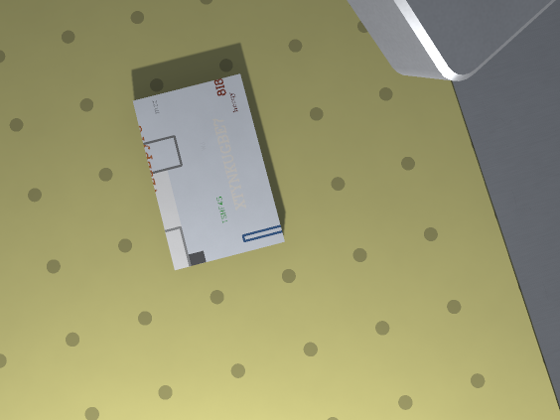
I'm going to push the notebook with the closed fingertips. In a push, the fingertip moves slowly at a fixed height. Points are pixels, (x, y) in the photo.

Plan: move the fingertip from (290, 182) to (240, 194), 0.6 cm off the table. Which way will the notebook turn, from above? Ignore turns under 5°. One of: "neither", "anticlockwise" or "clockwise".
clockwise
